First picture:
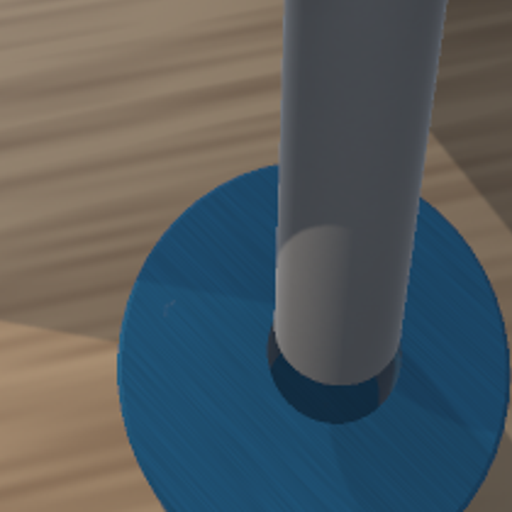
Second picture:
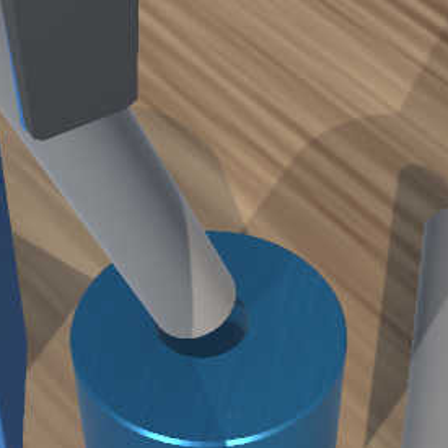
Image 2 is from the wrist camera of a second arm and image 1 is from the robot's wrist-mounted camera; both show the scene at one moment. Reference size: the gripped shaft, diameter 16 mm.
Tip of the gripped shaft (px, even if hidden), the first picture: [336, 333]
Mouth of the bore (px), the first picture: [334, 349]
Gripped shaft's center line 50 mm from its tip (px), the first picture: [360, 48]
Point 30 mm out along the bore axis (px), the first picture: [351, 288]
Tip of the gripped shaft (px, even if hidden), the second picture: [196, 303]
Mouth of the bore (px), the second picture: [201, 320]
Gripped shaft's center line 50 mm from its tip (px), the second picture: [91, 145]
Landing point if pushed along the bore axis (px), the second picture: [197, 322]
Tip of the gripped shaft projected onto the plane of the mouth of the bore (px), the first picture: [334, 342]
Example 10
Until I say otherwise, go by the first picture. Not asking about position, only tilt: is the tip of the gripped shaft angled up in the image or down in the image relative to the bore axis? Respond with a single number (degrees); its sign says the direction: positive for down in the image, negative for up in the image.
20
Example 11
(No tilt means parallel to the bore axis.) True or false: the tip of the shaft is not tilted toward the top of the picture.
True
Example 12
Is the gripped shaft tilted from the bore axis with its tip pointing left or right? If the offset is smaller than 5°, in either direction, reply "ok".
ok
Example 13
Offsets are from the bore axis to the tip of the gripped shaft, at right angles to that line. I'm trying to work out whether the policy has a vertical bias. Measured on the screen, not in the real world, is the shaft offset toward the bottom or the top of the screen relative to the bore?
Top
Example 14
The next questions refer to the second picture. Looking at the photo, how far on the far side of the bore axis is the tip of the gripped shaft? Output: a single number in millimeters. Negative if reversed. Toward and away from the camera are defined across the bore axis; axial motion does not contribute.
-0.4
